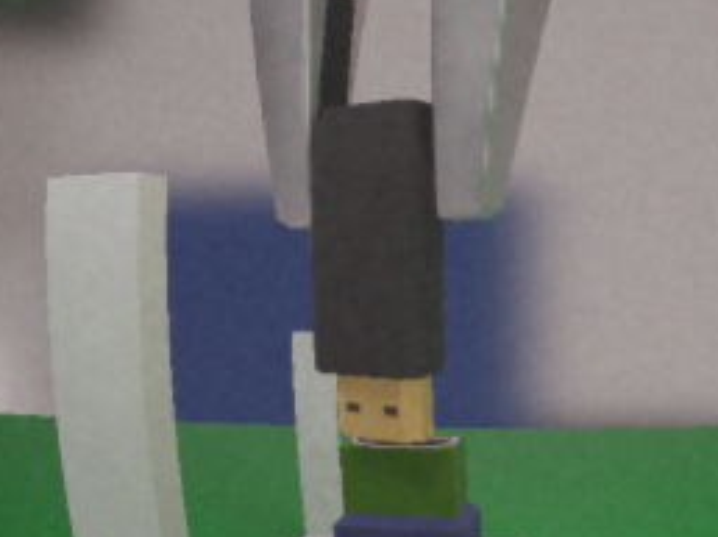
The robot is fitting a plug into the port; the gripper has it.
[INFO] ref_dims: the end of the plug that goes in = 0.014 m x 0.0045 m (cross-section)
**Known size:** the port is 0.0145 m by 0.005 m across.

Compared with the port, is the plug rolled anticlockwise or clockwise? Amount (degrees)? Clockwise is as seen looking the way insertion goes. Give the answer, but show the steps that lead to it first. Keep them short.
Across its tip, its midline runs from (342, 431) to (425, 441)
Matched to the port, that would run from (336, 434) to (430, 438)
So it's rolled about 15° clockwise
Final answer: 15° clockwise
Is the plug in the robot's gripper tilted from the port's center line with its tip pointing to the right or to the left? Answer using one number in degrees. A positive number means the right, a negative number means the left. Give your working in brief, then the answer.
Tip at (382, 436)
30 mm back along its center line: (376, 215)
If it were straight, that would be at (375, 215)
The difference has a component of 1.1 px to the right
At about 7.38 px/mm, that's 1.1 / 7.38 = 0.1 mm
Its back end leans asin(0.1 / 30) = 0° that way
Final answer: 0
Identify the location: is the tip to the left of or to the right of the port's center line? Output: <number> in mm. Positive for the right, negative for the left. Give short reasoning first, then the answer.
Tip at (382, 436), port at (402, 441)
Gap along the axis ≈ 2.5 mm
Pushed straight in, it lands at (383, 454)
Its miss has a component of 19.1 px to the left
Scale that way ≈ 6.93 px/mm
Offset = 19.1 / 6.93 = 2.8 mm
Final answer: -2.8
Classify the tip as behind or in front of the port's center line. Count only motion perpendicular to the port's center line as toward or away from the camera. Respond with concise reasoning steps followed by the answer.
Tip at (382, 436), port at (402, 441)
Gap along the axis ≈ 2.5 mm
Pushed straight in, it lands at (383, 454)
Its miss has a component of 11.6 px toward the viewer
Scale that way ≈ 1.73 px/mm
Offset = 11.6 / 1.73 = 6.7 mm
Final answer: in front
